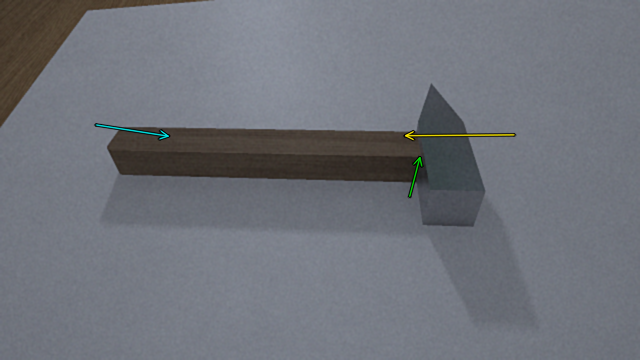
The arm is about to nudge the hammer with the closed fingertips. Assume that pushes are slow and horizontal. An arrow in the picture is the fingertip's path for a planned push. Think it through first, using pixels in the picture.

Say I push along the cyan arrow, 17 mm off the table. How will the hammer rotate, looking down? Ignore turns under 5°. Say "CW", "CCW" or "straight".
Center of mass: (421, 156)
Path: (96, 124) to (168, 136)
Looking along the push, its line passes 22 mm right of the center of mass.
The fingertip meets that side 57° from head-on, so it slides along it, and the force ends up near the center of mass.
Answer: straight
